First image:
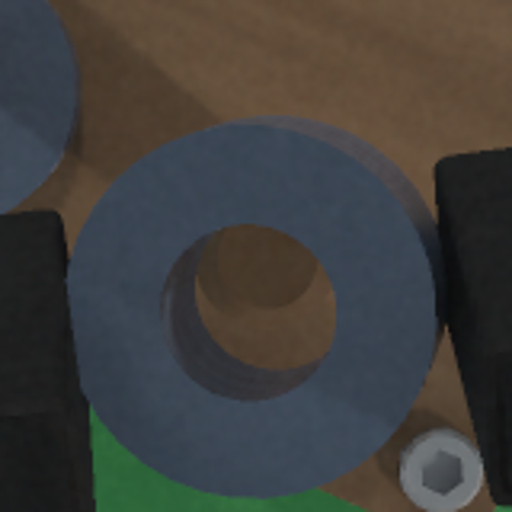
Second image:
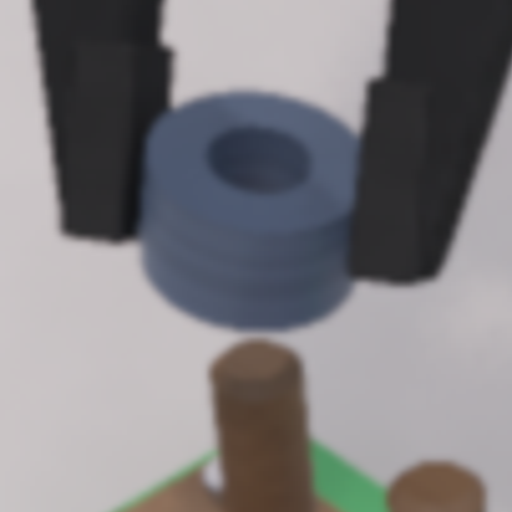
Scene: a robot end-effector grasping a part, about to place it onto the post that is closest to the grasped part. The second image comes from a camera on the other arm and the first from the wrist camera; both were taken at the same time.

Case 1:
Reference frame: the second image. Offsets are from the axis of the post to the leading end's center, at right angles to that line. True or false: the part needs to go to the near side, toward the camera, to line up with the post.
True

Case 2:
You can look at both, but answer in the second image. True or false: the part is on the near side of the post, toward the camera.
False

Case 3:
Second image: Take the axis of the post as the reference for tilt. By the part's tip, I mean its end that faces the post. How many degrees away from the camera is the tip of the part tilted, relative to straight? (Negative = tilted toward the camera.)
3°

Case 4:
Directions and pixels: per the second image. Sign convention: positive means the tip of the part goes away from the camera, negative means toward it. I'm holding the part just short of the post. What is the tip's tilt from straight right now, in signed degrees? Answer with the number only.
3

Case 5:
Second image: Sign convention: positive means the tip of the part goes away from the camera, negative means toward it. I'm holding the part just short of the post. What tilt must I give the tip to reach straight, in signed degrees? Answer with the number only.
-3

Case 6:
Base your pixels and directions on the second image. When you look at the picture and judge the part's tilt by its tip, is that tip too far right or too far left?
The tip is too far left.

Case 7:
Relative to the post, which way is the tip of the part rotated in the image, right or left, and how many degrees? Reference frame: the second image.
Left, 9 degrees
